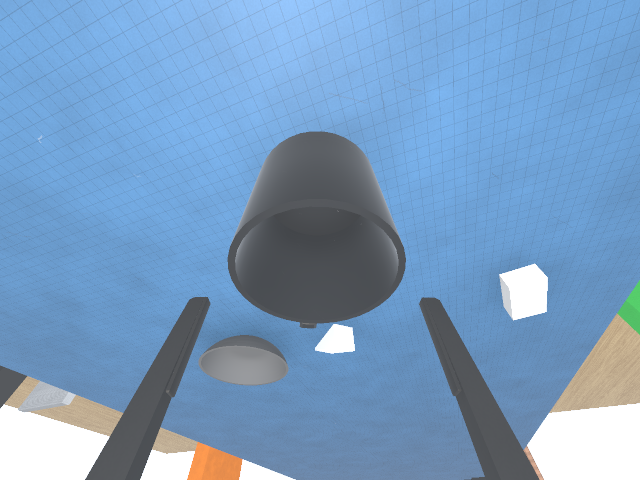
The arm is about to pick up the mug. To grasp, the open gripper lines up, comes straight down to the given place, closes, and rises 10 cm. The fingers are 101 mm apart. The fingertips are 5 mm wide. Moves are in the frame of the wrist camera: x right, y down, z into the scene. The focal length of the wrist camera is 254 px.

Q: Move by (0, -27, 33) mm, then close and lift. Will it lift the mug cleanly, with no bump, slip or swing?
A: Yes.

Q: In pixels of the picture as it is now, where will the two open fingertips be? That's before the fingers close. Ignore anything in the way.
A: (233, 242) and (398, 243)

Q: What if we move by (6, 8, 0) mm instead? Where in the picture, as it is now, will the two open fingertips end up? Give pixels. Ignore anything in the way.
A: (221, 317) and (432, 317)

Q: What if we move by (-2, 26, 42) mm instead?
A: (234, 324) and (390, 324)

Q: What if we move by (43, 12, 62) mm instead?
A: (306, 296) and (445, 296)

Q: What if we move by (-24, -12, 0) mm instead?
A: (159, 273) and (371, 274)
